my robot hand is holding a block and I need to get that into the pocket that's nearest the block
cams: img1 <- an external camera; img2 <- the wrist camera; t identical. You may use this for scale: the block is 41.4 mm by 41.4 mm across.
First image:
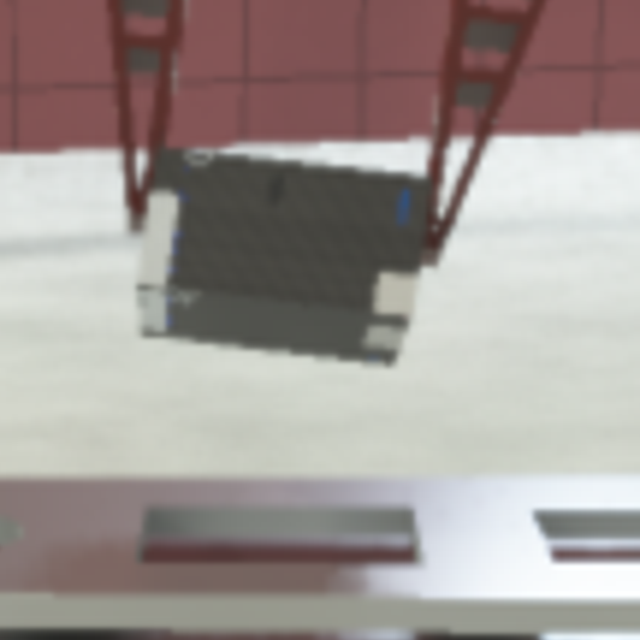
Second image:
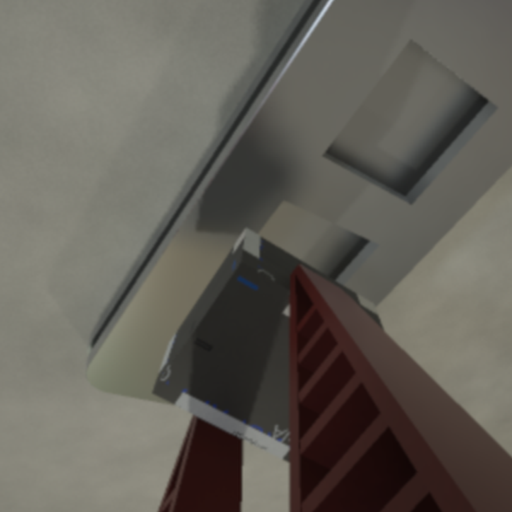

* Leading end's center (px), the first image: (269, 326)
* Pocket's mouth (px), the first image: (278, 533)
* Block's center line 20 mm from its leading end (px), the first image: (287, 203)
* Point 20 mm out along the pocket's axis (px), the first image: (280, 406)
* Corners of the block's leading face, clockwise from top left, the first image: (136, 283), (412, 316), (393, 366), (139, 335)
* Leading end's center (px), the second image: (270, 323)
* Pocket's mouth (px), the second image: (297, 268)
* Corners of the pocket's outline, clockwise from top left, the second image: (283, 200), (379, 244), (308, 323), (213, 292)
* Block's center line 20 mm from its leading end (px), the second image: (269, 367)
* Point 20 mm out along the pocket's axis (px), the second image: (313, 311)
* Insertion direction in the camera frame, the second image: [-0.21, -0.58, 0.79]
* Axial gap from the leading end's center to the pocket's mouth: 30 mm
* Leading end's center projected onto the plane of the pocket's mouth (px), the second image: (251, 255)
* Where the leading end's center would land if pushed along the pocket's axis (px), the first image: (266, 509)
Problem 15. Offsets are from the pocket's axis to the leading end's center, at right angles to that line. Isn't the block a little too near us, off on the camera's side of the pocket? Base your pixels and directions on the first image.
No
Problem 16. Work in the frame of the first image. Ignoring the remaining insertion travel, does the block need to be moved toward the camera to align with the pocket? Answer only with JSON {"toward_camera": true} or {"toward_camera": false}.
{"toward_camera": true}
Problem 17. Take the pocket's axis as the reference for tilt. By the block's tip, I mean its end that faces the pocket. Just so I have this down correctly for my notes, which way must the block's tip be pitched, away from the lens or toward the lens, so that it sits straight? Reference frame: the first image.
Away
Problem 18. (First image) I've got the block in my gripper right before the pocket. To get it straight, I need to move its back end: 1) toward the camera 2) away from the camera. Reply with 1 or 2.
1
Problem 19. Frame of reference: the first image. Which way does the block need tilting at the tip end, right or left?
Right
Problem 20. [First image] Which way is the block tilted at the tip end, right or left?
Left
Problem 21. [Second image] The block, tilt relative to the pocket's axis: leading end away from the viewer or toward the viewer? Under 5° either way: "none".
Away
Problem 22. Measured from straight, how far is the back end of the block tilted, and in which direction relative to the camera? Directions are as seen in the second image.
20°, toward the camera
